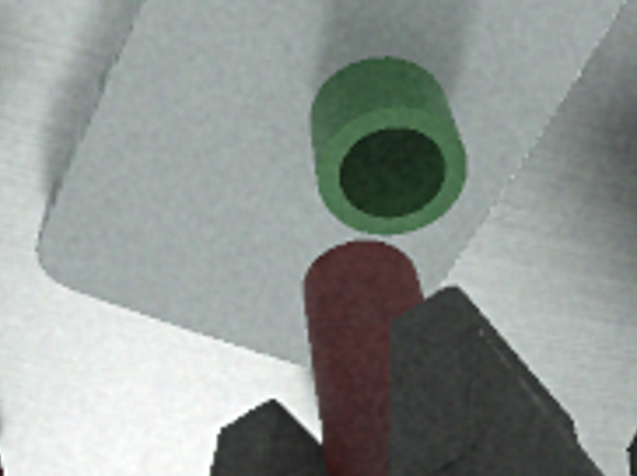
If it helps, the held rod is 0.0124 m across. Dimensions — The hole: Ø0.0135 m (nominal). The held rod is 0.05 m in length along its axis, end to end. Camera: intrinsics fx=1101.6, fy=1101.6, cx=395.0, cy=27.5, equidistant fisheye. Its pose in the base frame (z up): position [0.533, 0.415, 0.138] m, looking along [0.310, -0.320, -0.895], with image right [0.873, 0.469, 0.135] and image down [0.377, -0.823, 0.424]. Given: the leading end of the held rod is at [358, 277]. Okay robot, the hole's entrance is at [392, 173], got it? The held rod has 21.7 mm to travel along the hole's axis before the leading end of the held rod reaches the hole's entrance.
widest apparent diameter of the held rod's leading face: 83 px
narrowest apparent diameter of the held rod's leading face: 64 px
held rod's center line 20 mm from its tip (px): [384, 405]
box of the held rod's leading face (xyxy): [317, 243, 399, 309]
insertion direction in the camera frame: [-0.13, -0.42, 0.90]
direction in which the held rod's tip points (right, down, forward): [-0.15, -0.41, 0.90]
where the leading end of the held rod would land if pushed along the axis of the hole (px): [339, 169]
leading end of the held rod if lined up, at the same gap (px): [419, 280]

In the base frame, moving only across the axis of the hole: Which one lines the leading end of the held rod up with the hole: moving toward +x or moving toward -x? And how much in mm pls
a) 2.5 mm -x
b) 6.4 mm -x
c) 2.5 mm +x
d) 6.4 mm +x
d

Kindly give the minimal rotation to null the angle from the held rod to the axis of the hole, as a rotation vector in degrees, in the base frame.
[1, 0, 0]

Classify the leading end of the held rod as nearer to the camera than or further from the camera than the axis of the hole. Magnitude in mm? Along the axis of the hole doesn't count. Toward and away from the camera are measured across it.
nearer, 2.3 mm

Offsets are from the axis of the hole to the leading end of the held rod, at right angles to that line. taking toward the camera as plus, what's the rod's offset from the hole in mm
+2.3 mm

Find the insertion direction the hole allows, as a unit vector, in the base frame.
[0.00, 0.00, -1.00]

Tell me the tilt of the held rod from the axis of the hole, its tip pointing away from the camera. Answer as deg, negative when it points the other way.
0.6

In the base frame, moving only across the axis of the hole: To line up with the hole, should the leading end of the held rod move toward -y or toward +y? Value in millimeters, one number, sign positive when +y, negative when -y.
2.0

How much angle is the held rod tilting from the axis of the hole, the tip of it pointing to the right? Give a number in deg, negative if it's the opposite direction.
-0.9
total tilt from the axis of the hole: 1.0°
